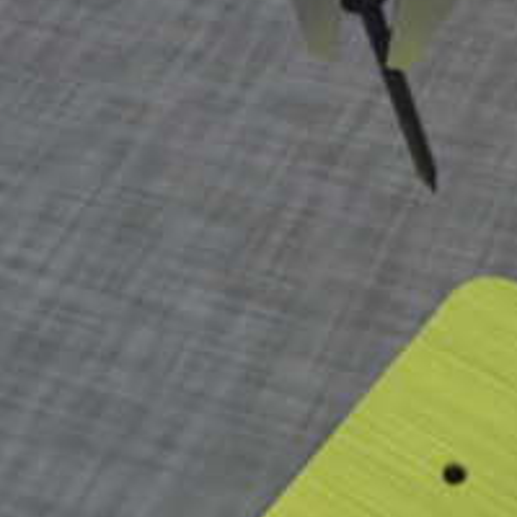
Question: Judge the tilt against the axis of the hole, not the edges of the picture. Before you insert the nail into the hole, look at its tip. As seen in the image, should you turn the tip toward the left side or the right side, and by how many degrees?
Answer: The left side, 12 degrees
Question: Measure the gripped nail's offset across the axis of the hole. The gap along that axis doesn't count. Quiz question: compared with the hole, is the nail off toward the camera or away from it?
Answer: Away from it
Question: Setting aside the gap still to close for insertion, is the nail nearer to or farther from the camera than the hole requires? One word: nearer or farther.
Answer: farther
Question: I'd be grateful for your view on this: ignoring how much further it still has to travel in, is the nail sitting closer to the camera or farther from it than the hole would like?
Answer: farther
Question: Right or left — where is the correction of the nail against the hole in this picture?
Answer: Right
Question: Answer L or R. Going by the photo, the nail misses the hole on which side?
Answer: L
